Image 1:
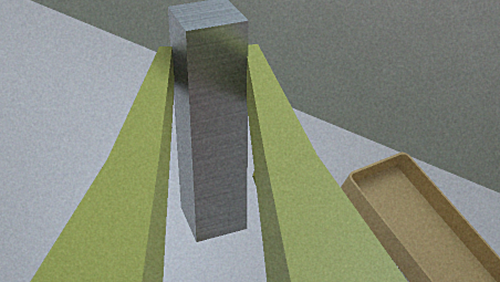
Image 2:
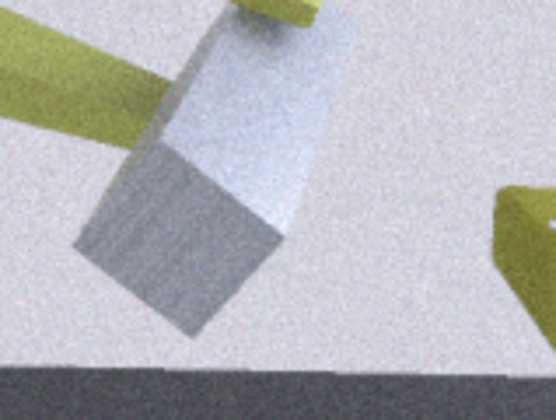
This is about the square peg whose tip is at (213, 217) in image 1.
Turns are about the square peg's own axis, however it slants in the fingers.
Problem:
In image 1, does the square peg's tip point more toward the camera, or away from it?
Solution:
away
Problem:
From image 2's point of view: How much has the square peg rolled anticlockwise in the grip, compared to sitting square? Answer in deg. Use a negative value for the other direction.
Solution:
-18
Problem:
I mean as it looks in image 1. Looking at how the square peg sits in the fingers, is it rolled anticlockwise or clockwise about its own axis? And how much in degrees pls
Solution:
anticlockwise, 18°
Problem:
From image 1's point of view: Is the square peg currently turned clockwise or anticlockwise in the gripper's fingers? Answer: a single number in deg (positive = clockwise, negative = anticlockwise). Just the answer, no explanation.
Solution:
-18
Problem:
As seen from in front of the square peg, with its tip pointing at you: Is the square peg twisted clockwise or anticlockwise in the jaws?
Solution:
clockwise
